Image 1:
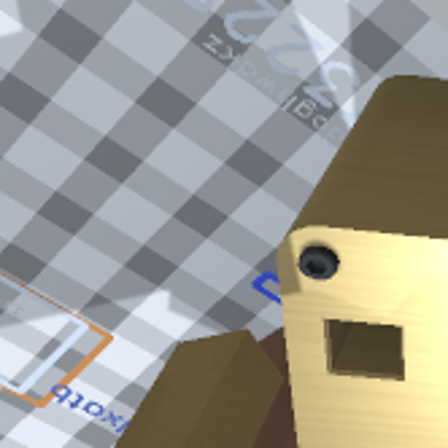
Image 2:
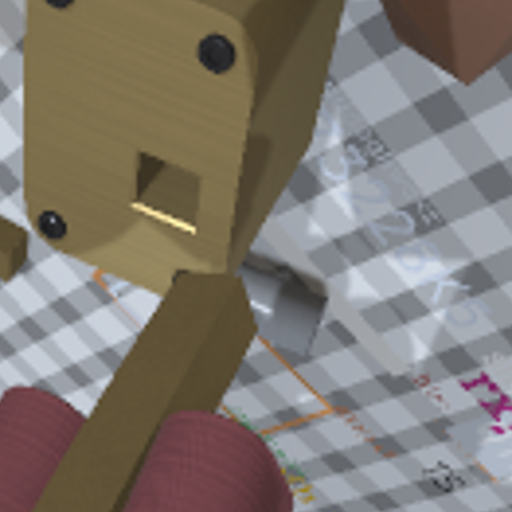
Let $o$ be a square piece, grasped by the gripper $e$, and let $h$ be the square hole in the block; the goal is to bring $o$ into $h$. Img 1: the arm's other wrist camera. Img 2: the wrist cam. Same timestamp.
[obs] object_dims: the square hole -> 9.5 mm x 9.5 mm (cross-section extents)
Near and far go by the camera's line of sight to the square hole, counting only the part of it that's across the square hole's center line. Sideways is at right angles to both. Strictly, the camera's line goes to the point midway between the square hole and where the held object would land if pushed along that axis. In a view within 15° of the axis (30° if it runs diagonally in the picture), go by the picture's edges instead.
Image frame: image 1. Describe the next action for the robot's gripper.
Twist the square piece 23° clockwise, as seen from its back end. Move the square piece 14.3 mm to the right and 0.6 mm further from the camera. Then slide it straight in.
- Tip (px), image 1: [233, 359]
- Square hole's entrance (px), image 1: [364, 350]
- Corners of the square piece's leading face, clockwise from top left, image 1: [179, 340], [248, 326], [285, 376], [219, 389]
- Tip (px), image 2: [220, 299]
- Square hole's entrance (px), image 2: [165, 191]
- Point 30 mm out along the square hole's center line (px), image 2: [61, 341]
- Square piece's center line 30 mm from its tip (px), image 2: [125, 466]
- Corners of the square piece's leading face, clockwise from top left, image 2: [181, 269], [242, 274], [259, 328], [200, 322]
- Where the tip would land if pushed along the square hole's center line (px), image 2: [244, 256]
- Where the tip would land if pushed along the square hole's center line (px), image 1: [262, 309]

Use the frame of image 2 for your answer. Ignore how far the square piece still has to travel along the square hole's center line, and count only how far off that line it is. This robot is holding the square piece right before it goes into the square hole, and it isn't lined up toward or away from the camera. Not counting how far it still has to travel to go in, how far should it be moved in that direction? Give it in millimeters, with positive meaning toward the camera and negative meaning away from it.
+1.3 mm

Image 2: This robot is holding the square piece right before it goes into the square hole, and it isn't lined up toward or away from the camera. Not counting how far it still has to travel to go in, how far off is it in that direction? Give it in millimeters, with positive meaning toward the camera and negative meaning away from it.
-1.3 mm
